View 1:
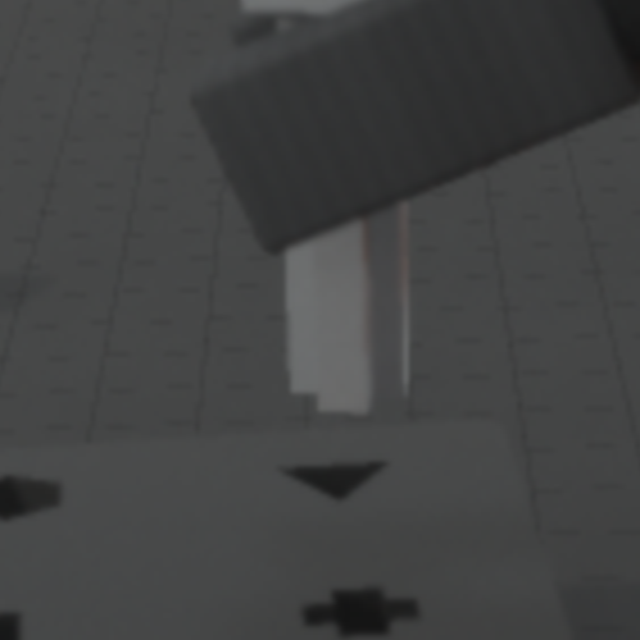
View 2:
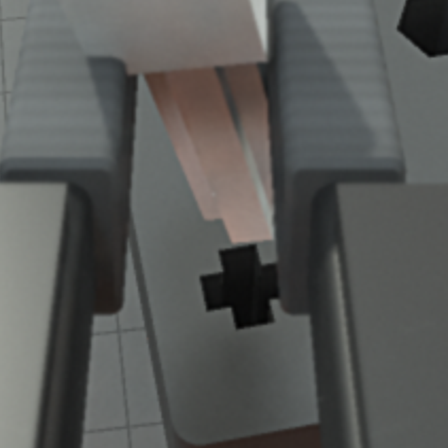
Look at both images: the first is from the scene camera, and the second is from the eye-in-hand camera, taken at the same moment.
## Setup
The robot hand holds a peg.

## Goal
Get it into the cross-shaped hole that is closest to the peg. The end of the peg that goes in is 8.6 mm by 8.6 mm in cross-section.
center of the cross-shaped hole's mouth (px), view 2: (246, 285)
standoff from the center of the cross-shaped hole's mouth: 18.6 mm
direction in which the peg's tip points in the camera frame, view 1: [0.04, 0.87, 0.49]
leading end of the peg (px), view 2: (251, 197)
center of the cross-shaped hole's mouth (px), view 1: (361, 611)
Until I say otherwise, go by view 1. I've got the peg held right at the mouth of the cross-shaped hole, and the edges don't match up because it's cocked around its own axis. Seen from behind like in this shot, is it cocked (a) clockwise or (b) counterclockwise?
a
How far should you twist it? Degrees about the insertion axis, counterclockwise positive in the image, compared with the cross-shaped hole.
+11.1
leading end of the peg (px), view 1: (350, 382)
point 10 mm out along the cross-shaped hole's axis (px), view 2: (248, 241)
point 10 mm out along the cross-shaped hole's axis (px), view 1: (356, 489)
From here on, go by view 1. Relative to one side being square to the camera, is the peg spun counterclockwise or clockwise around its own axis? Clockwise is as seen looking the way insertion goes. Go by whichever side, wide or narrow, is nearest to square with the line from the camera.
clockwise
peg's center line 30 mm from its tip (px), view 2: (188, 18)
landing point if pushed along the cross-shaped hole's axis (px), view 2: (246, 284)
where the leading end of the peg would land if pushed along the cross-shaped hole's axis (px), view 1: (359, 612)
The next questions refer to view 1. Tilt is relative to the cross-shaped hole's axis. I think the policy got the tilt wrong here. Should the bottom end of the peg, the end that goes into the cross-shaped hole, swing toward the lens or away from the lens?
toward
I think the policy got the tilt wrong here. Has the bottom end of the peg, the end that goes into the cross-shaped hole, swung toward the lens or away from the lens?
away
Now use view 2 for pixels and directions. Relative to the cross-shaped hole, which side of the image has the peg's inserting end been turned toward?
Right
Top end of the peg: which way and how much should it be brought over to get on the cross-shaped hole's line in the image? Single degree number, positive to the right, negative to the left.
10.3°
